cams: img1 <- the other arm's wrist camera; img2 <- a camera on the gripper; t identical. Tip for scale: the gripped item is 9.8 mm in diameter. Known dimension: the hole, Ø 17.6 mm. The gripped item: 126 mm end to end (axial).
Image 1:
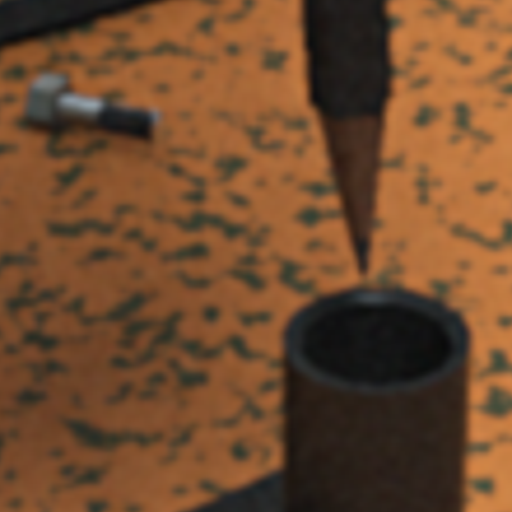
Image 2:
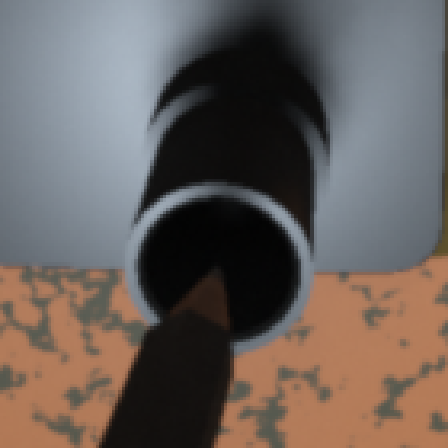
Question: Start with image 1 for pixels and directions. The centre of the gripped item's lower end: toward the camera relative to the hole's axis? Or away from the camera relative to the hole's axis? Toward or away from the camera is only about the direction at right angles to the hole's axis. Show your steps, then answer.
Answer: Image 1: leading end at [363, 275], hole at [377, 337]
Image 2: leading end at [217, 271], hole at [218, 271]
Let g be the gap along the axis, d the offset away from image 1's camera, and s the offset to the right in image 1
s ≈ -1.6 mm
In image 1 it looks 7.1 mm out along the axis: 0.83 g + 0.56 d = 7.1
In image 2 it looks 0.0 mm out along the axis: 0.4 g - 0.79 d + 0.46 s = 0.0
Solving: g = 6.8 mm, d = 2.5 mm
Final answer: Away
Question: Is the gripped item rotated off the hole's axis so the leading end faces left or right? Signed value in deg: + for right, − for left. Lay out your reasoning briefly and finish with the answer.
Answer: Leading end at [363, 275]
30 mm back along its center line: [347, 46]
If it were straight, that would be at [366, 46]
The difference has a component of 18.9 px left
At about 9.07 px/mm, that's 18.9 / 9.07 = 2.1 mm
Its rear end leans asin(2.1 / 30) = 4° that way, so its leading end points right
Final answer: 4
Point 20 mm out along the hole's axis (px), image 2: [207, 345]
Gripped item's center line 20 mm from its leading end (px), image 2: [194, 339]
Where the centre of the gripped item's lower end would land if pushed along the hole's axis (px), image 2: [220, 248]
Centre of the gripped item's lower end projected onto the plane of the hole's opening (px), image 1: [363, 325]
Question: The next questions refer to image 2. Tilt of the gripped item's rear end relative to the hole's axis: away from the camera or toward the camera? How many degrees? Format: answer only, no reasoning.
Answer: 2° toward
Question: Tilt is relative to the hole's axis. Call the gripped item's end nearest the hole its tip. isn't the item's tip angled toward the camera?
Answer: no
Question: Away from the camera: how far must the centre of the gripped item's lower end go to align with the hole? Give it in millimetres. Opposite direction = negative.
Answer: 3.0
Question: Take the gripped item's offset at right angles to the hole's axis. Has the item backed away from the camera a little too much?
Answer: No
